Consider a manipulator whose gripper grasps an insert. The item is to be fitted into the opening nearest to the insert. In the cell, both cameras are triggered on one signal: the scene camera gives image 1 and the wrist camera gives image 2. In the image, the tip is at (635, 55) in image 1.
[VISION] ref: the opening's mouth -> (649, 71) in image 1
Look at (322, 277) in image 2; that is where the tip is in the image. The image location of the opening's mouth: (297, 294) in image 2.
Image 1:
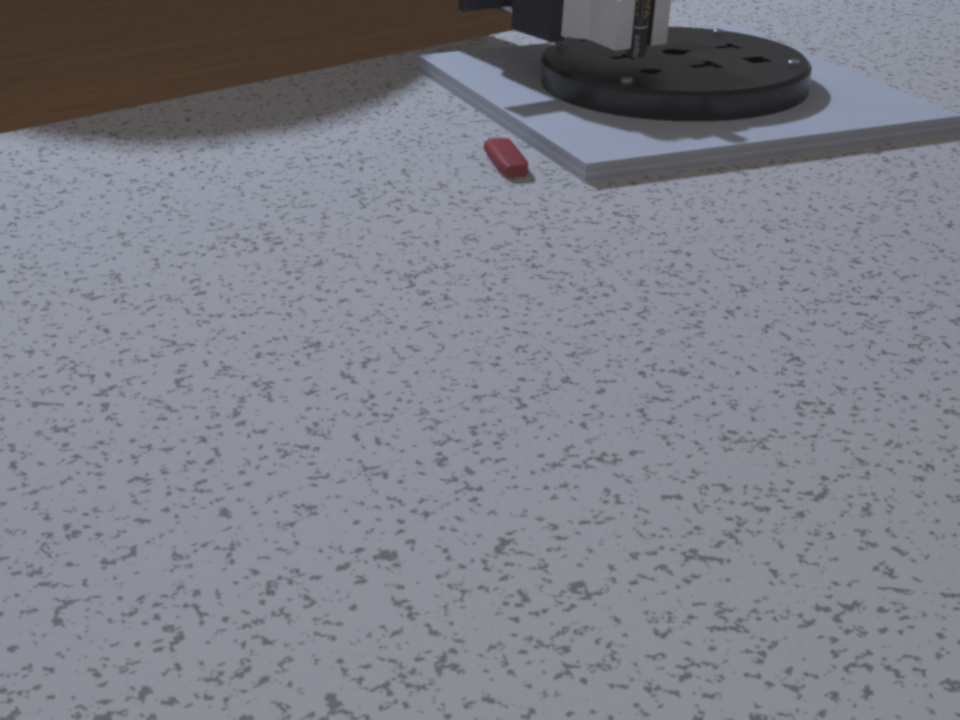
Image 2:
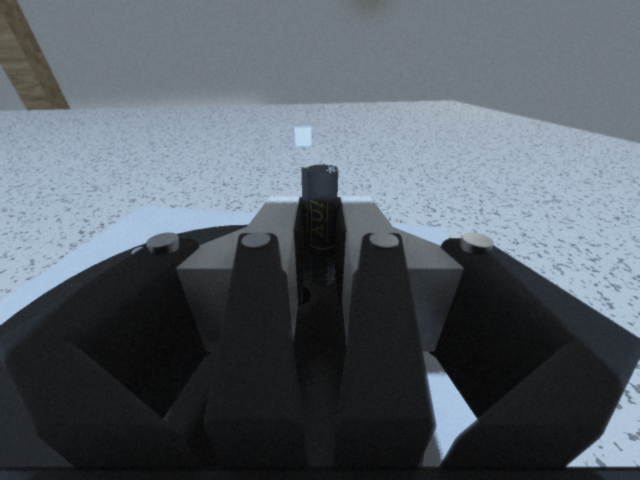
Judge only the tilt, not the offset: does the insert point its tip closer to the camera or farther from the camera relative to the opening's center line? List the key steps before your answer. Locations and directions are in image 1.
If it were straight, the insert would be seen about 76° from end-on
It's seen about 73° from end-on
Its tail end leans 76 - 73 = 3° closer to the camera, so its tip points farther from the camera
Answer: farther
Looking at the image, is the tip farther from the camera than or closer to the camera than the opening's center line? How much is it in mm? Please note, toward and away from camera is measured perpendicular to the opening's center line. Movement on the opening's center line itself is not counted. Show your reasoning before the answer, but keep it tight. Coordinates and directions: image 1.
Image 1: tip at (635, 55), opening at (649, 71)
Image 2: tip at (322, 277), opening at (297, 294)
Let g be the gap along the axis, d the offset away from image 1's camera, and s the offset to the right in image 1
s ≈ -6.3 mm
In image 1 it looks 6.1 mm out along the axis: 0.97 g + 0.25 d = 6.1
In image 2 it looks 4.2 mm out along the axis: 0.68 g - 0.52 d + 0.51 s = 4.2
Solving: g = 7.5 mm, d = -4.5 mm
Answer: 4.5 mm closer
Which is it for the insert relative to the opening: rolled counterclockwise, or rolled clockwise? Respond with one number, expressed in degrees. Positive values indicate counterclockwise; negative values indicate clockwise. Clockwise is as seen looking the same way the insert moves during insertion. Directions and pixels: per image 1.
8
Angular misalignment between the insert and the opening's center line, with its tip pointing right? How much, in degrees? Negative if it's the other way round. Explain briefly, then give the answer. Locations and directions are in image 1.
Tip at (635, 55)
20 mm back along its center line: (640, 7)
If it were straight, that would be at (637, 6)
The difference has a component of 2.3 px right
At about 2.47 px/mm, that's 2.3 / 2.47 = 0.9 mm
Its tail end leans asin(0.9 / 20) = 3° that way, so its tip points left
Answer: -3
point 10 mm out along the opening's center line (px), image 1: (651, 47)
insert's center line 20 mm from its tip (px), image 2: (322, 217)
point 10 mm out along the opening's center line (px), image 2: (295, 270)
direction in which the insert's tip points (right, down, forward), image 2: [0.00, 0.86, 0.52]
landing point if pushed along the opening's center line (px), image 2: (321, 295)
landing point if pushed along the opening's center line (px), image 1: (634, 73)
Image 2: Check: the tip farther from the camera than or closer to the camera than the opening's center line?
closer
